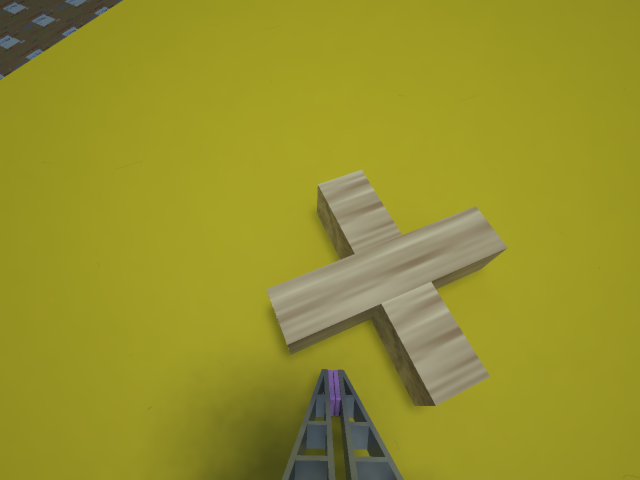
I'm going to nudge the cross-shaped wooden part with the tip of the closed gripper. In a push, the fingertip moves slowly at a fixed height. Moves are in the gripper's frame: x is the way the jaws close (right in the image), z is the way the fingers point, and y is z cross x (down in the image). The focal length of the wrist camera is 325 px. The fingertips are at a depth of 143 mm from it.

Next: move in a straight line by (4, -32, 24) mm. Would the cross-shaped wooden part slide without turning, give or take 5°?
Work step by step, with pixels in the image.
The push goes from (332, 377) to (341, 291).
In the image, it goes mostly up.
The center of mass is at (385, 278).
The push's line passes left of the center of mass.
Pushing up, left of the center of mass, turns it clockwise.
Answer: No

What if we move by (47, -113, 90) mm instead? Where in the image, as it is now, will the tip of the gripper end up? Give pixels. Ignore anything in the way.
(404, 141)
